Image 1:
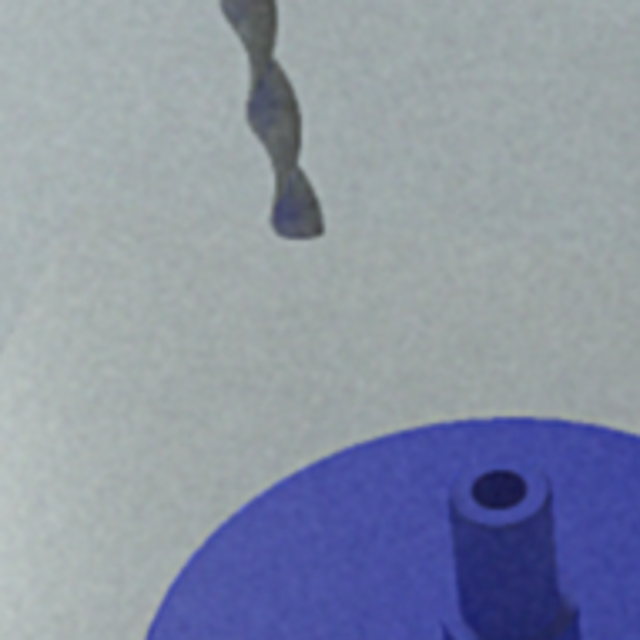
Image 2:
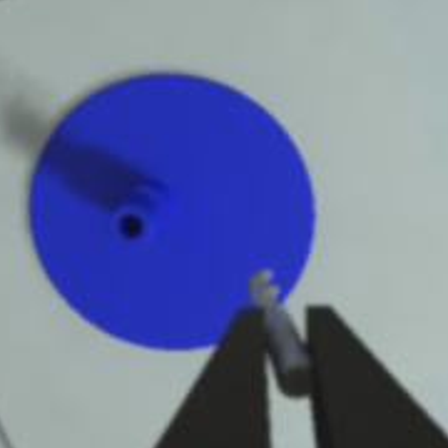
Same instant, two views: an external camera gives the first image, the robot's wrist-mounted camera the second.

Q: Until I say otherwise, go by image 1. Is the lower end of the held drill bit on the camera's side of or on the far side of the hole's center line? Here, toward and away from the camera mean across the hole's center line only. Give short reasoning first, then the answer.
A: Image 1: leading end at (299, 232), hole at (499, 489)
Image 2: leading end at (259, 278), hole at (130, 226)
Let g be the gap along the axis, d the offset away from image 1's camera, and s the offset to the right in image 1
s ≈ -17.8 mm
In image 1 it looks 29.0 mm out along the axis: 0.71 g + 0.7 d + 0.03 s = 29.0
In image 2 it looks 28.1 mm across the axis (right is positive): 0.98 d - 0.21 s = 28.1
Solving: g = 17.1 mm, d = 24.9 mm
Answer: far side
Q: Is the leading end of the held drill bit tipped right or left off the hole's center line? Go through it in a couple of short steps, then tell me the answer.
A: Leading end at (299, 232)
20 mm back along its center line: (266, 82)
If it were straight, that would be at (279, 83)
The difference has a component of 13.4 px left
At about 9.82 px/mm, that's 13.4 / 9.82 = 1.4 mm
Its rear end leans asin(1.4 / 20) = 4° that way, so its leading end points right
Answer: right
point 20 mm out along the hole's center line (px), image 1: (487, 346)
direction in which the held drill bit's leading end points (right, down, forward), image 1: [0.12, 0.80, 0.59]
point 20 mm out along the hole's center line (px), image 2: (116, 244)
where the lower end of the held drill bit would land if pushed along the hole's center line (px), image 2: (258, 259)
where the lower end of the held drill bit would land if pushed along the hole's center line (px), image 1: (315, 350)
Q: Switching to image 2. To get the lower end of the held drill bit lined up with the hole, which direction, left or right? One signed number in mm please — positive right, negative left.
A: -29.7
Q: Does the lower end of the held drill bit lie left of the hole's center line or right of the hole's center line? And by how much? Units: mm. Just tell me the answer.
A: 29.7 mm right
